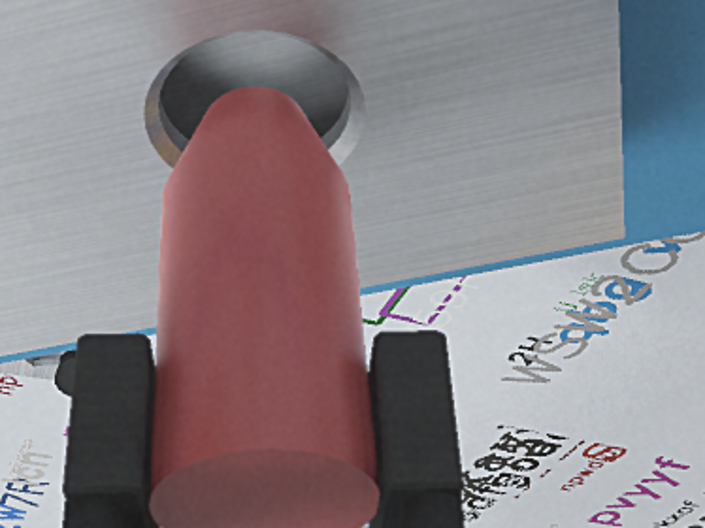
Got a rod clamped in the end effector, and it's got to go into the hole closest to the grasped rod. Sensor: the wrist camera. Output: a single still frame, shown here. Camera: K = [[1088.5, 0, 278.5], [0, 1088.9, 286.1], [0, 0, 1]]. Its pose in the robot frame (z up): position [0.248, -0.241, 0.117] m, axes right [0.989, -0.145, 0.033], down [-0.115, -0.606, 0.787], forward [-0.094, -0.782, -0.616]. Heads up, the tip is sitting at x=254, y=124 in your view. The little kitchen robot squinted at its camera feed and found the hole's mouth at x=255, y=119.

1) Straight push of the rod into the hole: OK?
Yes. It's lined up and straight, so push it straight in.
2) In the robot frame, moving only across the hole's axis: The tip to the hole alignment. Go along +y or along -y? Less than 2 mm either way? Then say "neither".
neither
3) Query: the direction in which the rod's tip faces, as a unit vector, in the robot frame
[0.00, 0.00, -1.00]
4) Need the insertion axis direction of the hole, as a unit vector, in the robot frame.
[0.00, 0.00, -1.00]
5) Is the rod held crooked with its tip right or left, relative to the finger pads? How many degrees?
1° left
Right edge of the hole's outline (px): x=351, y=116
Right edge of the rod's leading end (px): x=304, y=123
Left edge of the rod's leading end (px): x=204, y=125
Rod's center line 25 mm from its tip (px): x=258, y=266
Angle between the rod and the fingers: 4°
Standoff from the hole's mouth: 1.2 mm
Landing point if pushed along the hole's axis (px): x=254, y=118
